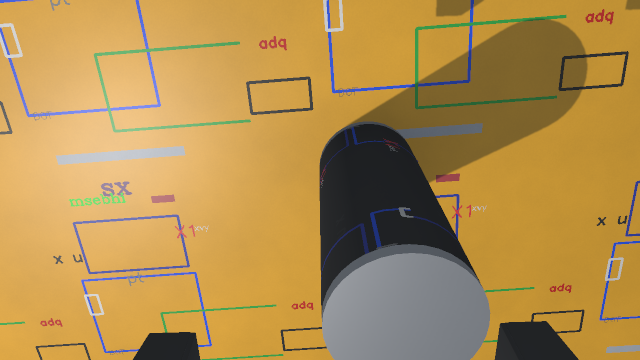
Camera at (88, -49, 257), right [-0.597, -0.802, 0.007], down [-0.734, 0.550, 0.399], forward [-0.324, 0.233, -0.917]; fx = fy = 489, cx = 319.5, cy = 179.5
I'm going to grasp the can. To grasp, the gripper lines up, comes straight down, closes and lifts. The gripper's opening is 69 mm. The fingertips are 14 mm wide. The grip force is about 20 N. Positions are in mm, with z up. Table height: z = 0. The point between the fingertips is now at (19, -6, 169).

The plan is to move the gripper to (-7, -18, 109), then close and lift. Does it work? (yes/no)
yes
